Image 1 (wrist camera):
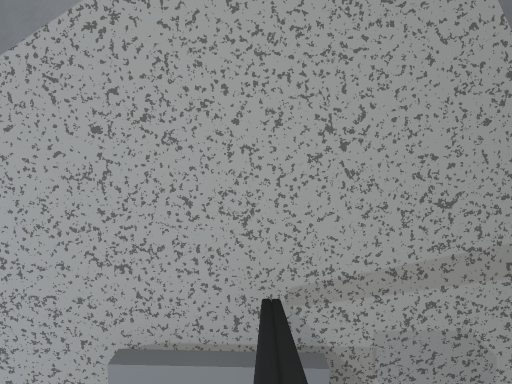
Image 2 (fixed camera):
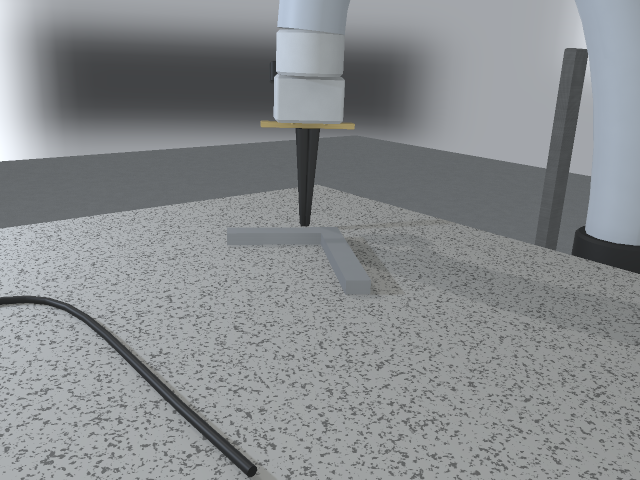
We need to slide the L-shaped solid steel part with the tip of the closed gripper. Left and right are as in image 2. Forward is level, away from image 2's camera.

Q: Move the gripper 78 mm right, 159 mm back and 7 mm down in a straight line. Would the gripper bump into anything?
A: Yes.
